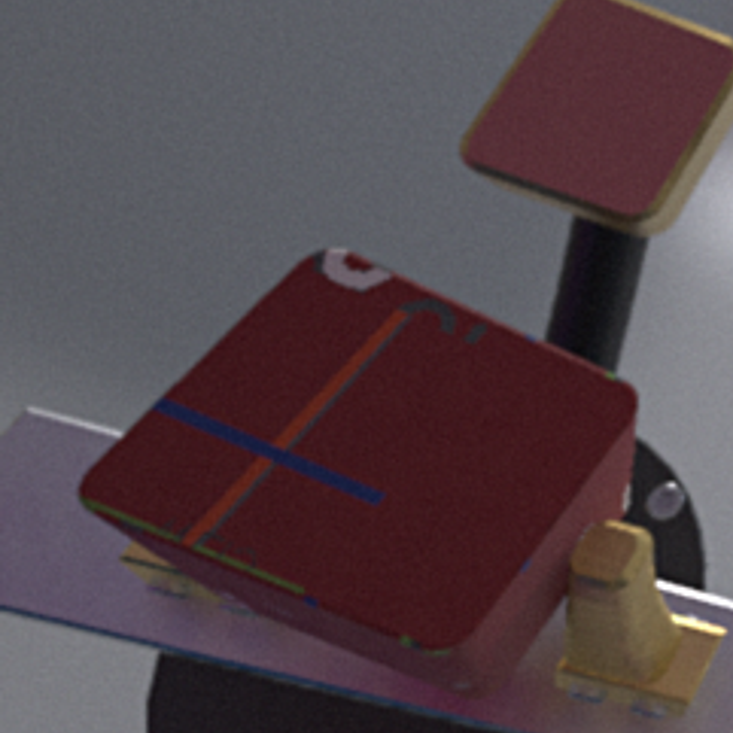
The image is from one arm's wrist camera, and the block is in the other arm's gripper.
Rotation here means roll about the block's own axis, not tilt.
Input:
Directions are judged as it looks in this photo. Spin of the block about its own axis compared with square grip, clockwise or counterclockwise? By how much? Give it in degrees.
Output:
Clockwise, 7 degrees

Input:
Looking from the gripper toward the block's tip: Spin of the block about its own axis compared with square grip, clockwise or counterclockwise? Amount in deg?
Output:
Counterclockwise, 7 degrees

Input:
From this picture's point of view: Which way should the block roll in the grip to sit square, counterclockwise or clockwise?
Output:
Counterclockwise

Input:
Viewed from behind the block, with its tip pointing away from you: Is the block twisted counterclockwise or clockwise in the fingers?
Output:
Counterclockwise
